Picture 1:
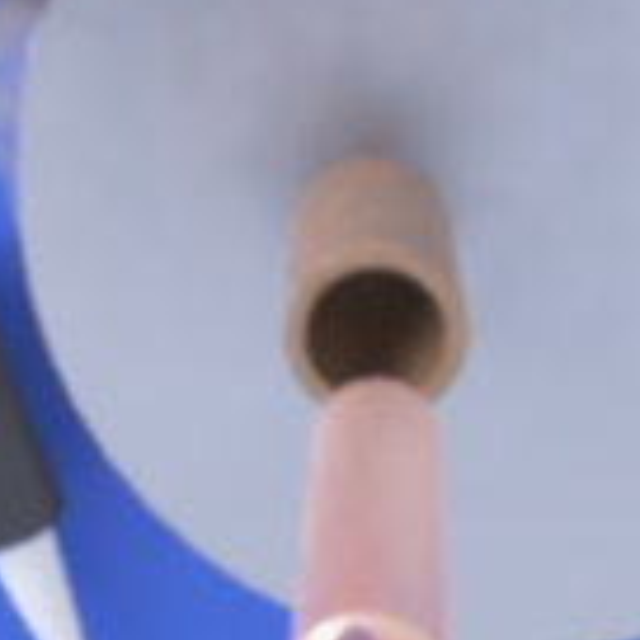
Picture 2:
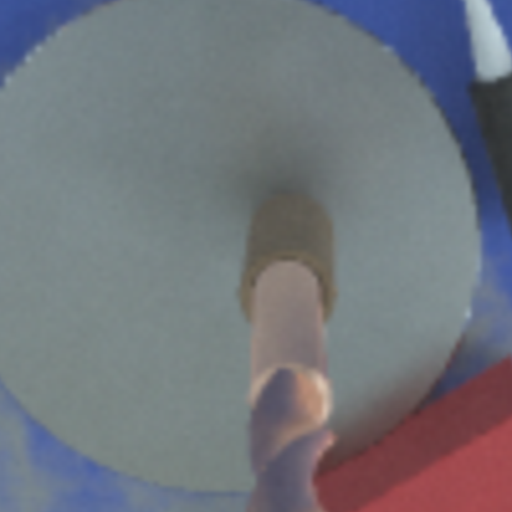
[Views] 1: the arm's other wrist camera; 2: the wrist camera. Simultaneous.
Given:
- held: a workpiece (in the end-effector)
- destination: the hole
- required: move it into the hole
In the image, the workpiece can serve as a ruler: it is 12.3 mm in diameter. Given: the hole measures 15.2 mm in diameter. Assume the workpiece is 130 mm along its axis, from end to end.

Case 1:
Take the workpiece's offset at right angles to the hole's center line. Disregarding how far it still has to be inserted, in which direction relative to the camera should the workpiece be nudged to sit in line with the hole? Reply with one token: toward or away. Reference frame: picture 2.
away
